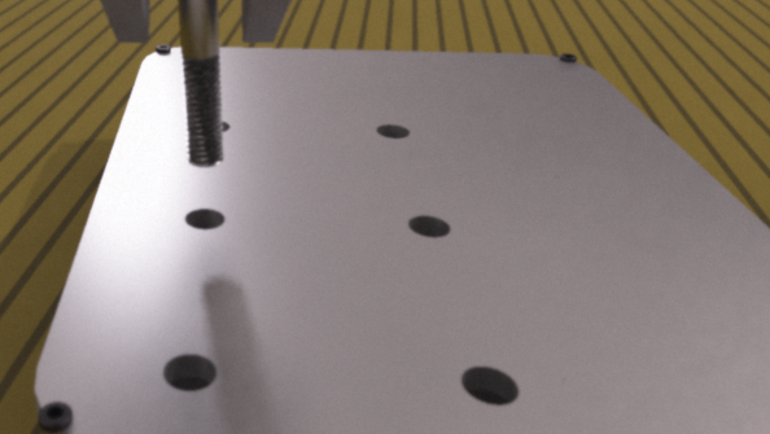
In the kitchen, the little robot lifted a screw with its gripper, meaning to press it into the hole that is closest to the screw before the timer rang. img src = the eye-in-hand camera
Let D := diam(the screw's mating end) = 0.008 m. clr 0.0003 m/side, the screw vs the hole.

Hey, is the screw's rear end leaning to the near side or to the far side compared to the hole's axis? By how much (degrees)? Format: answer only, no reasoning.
0°
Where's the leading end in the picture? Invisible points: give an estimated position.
(205, 159)
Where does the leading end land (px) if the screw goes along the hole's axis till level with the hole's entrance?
(204, 211)
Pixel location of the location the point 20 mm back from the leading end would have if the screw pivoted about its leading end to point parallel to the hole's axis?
(206, 70)
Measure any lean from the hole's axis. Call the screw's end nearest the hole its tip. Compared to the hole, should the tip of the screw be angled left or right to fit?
Left.
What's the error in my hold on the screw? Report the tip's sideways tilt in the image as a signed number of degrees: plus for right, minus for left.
3°
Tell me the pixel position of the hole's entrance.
(204, 218)
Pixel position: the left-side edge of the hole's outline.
(184, 218)
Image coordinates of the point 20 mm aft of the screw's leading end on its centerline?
(201, 70)
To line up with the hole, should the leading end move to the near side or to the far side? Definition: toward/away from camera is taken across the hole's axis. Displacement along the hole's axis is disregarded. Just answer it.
near side
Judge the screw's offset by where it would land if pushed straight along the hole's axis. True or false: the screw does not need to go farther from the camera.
True
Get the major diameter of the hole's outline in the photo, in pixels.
40
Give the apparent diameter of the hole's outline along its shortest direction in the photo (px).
21
